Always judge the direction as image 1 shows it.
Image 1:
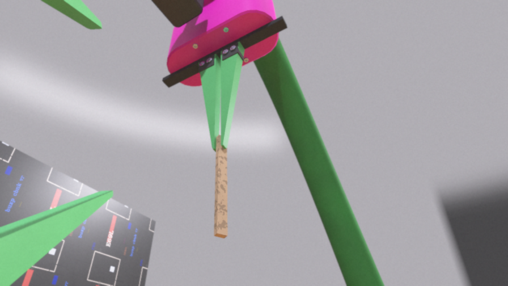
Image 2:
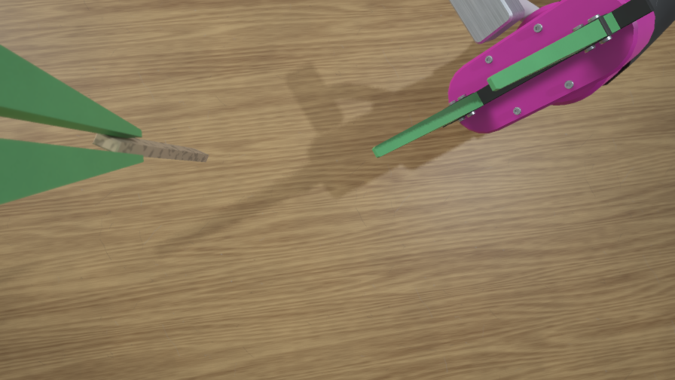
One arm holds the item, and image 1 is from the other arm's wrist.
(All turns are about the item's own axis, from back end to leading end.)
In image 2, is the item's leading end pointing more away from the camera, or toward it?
Away

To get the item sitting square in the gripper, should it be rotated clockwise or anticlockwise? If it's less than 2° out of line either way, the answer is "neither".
Clockwise
